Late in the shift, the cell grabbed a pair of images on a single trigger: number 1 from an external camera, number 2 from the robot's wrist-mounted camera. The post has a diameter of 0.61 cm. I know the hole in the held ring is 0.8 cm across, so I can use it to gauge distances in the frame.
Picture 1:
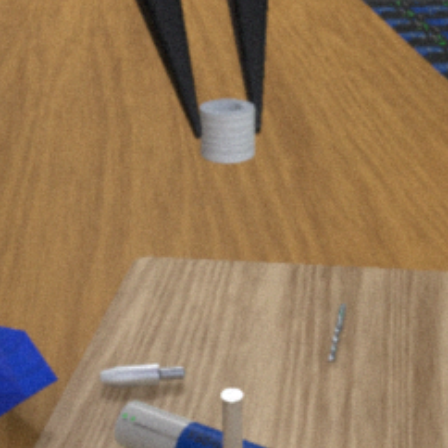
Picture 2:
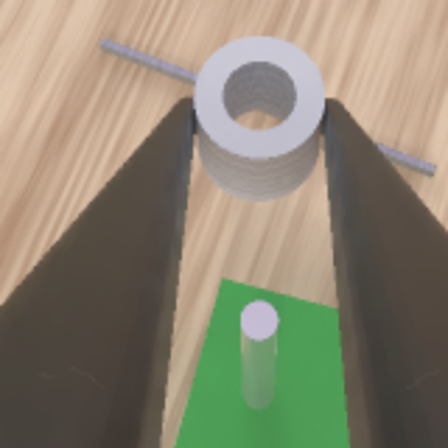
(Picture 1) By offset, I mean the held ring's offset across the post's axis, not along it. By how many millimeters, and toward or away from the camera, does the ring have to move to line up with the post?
0.8 mm toward the camera.

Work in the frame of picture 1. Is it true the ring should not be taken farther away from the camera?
Yes
